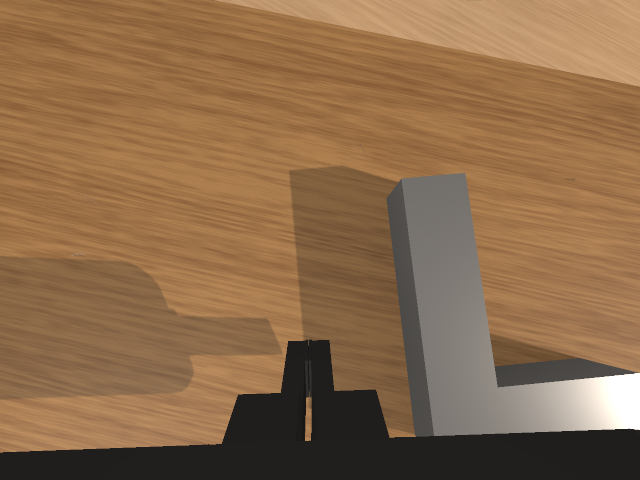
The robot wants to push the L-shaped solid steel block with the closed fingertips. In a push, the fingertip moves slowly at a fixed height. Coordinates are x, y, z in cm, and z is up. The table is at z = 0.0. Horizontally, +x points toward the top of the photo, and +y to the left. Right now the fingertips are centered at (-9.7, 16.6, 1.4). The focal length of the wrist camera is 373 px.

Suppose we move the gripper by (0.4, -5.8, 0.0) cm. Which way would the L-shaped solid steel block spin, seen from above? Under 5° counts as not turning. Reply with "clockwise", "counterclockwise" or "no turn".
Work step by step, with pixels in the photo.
The push goes from (309, 356) to (468, 343).
In the photo, it goes mostly right.
The center of mass is at (474, 341).
The push's line passes through the center of mass.
Pushing right, through the center of mass, slides it with almost no turn.
Answer: no turn
